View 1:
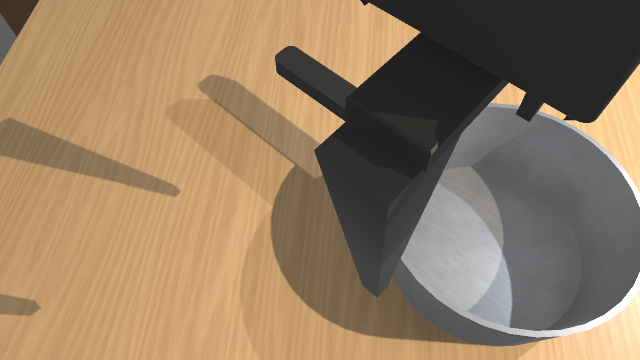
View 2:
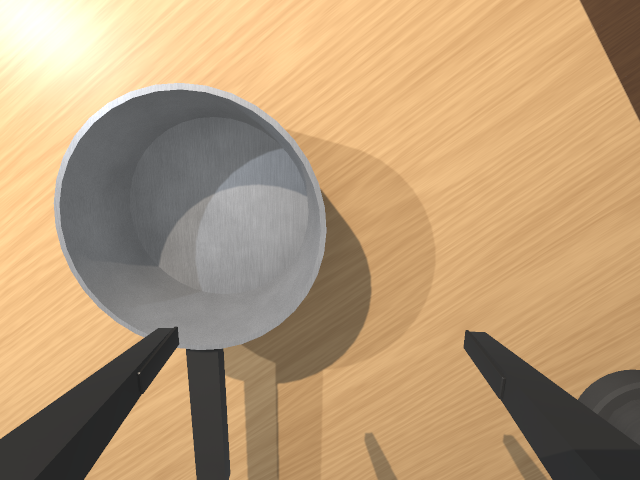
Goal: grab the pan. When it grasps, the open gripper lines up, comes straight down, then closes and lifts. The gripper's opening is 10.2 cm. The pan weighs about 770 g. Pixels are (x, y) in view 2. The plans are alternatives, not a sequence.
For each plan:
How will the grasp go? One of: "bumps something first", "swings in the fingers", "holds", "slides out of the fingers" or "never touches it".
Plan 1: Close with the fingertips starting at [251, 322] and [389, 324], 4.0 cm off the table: bumps something first
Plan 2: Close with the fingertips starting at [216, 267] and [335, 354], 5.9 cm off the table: swings in the fingers
